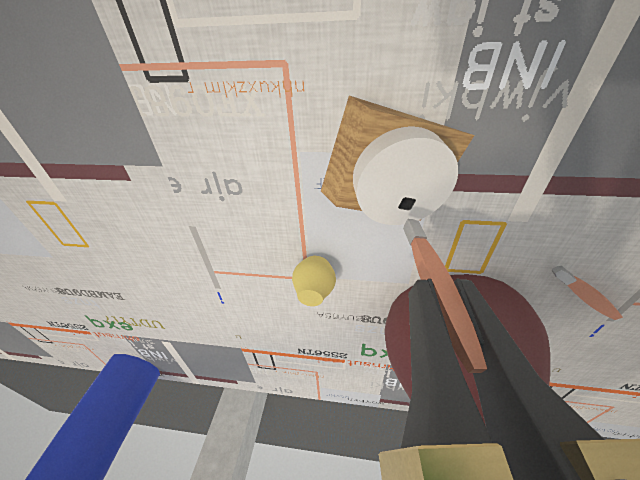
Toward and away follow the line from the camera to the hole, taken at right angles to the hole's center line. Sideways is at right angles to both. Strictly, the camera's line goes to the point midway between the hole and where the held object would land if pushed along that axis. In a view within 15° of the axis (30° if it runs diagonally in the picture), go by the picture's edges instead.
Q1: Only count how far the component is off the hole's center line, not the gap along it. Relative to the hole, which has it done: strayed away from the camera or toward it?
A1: away
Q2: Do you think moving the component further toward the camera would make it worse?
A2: No
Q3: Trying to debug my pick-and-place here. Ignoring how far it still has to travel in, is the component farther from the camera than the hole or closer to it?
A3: Farther
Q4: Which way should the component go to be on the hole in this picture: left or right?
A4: right
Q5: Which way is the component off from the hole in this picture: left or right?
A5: left
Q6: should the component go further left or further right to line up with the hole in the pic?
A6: further right
